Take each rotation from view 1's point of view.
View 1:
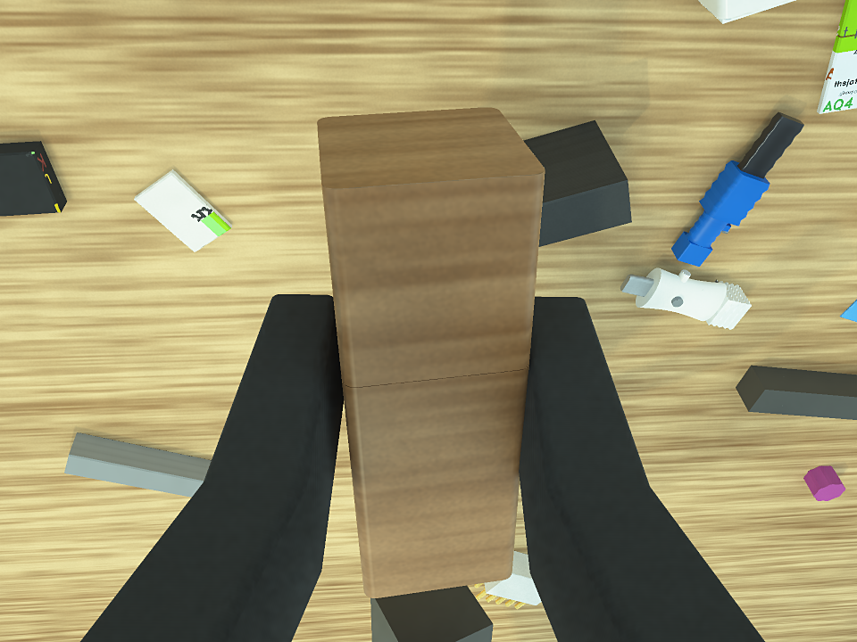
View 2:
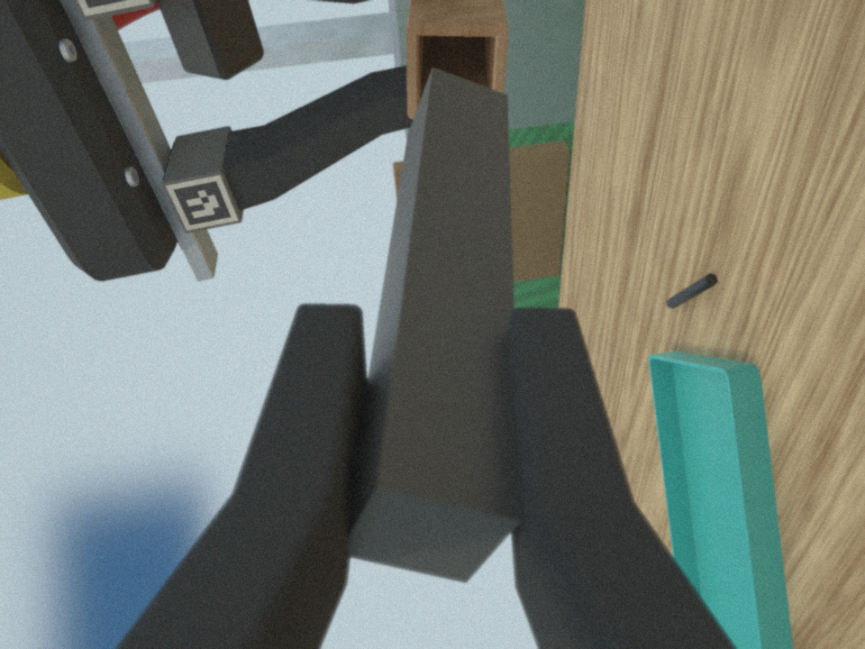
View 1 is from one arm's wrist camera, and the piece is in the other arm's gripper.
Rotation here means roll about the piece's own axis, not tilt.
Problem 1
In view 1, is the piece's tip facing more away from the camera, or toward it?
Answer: toward
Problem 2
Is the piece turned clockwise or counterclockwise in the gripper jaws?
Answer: counterclockwise
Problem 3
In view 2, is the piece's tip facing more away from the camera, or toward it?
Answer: away
